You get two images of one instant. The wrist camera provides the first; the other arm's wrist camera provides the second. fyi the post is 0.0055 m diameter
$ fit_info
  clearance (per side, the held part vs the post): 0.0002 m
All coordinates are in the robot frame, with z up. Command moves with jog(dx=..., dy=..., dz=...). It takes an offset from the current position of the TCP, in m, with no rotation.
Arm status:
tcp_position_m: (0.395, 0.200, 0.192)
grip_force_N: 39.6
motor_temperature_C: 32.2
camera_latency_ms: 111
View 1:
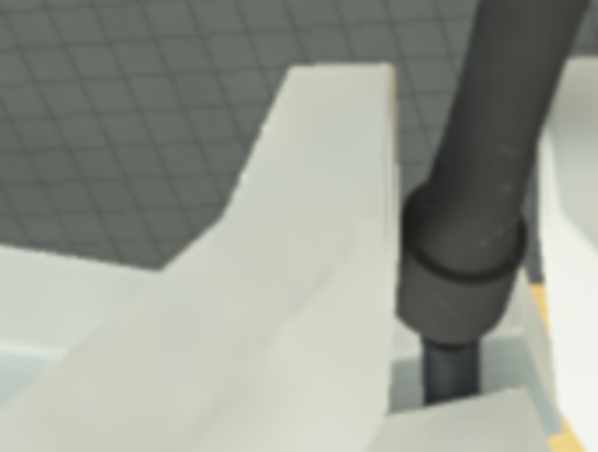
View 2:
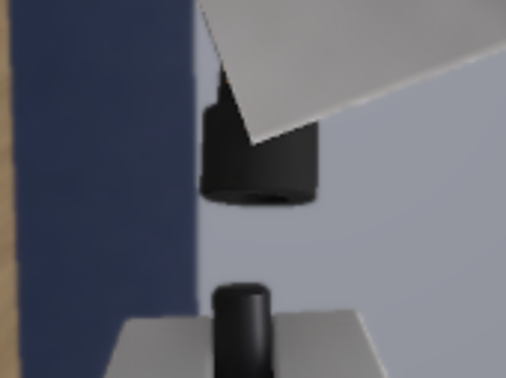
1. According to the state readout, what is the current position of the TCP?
(0.395, 0.200, 0.192)
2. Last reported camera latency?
111 ms
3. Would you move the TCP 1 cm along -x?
jog(dx=-0.010, dy=0.000, dz=0.000)
